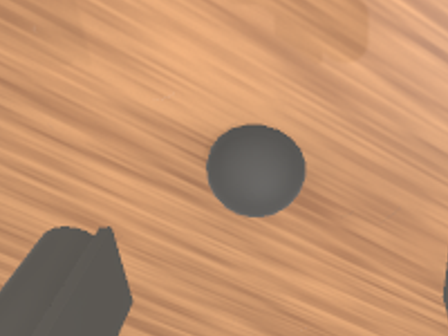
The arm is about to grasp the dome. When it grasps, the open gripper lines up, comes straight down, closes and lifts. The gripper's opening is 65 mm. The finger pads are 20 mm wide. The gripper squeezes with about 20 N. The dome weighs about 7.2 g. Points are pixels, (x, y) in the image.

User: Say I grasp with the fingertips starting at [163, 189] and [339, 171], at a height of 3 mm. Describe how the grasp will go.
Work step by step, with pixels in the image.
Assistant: Way in: clear.
The fingers overlap it by 15 mm from their tips.
Width at the pads: 34 mm
Once gripped, the pads press on it about 15° from head-on.
Weight: about 7.2 g
Center of mass: [254, 178], 3 mm horizontally from the middle of where it's gripped
The pads can hold that.
Answer: It's held firmly, and lifts cleanly.
